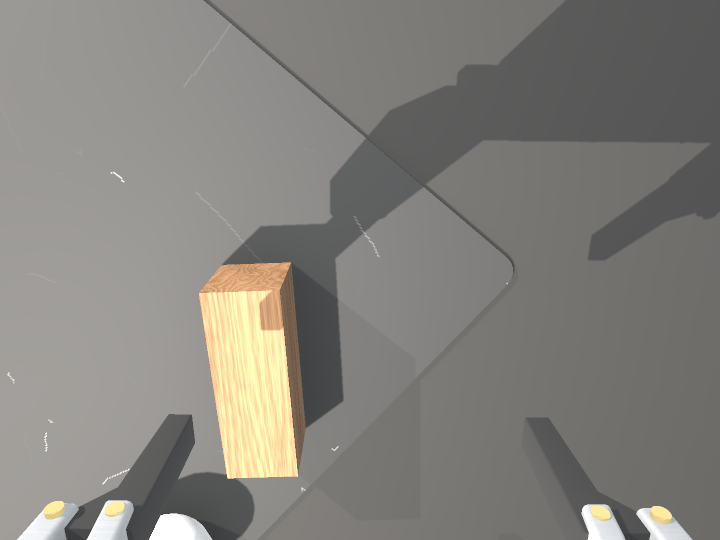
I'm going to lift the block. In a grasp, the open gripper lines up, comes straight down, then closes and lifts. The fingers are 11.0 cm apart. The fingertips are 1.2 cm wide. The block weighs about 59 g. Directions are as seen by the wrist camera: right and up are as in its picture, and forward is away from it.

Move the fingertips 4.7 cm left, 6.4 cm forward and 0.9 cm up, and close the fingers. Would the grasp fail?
No.
